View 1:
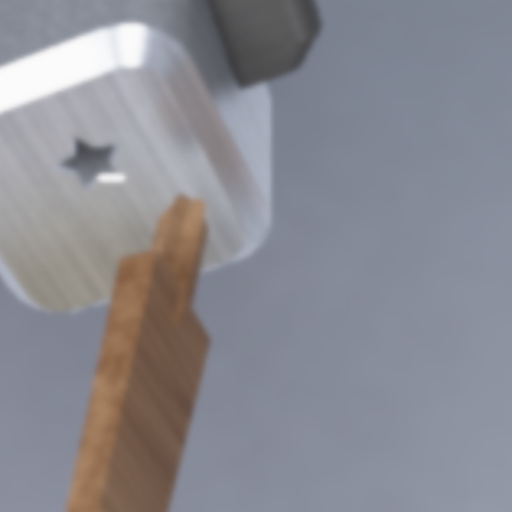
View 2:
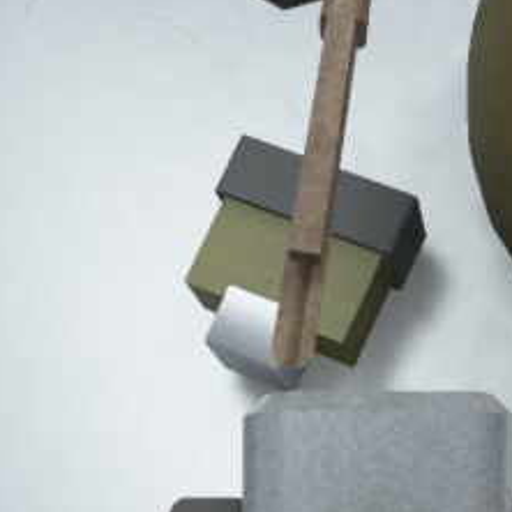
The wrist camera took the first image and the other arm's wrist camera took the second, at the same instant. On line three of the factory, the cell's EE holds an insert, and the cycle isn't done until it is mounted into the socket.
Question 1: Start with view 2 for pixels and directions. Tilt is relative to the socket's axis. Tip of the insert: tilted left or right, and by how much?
Left by 9°
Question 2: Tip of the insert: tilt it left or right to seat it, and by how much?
Right by 9°
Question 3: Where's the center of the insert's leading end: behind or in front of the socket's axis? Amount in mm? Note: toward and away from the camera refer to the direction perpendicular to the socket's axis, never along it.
Behind, 3.8 mm
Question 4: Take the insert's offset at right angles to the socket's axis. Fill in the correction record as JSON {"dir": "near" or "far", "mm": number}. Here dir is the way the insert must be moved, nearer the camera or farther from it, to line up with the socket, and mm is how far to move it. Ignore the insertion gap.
{"dir": "near", "mm": 3.8}
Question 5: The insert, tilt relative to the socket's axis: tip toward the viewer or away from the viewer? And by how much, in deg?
0°
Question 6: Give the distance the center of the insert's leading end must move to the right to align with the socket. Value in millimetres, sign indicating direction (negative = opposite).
6.4
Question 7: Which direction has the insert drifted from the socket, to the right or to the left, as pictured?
It has drifted to the left.
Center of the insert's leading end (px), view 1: (188, 205)
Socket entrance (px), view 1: (90, 164)
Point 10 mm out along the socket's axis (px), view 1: (82, 256)
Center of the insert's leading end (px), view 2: (290, 366)
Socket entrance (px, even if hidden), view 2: (362, 403)
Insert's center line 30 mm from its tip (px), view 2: (341, 43)
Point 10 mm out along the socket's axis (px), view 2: (362, 289)
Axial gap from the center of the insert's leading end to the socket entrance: 3.9 mm
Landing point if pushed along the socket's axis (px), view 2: (290, 408)
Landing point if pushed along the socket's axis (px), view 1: (189, 170)
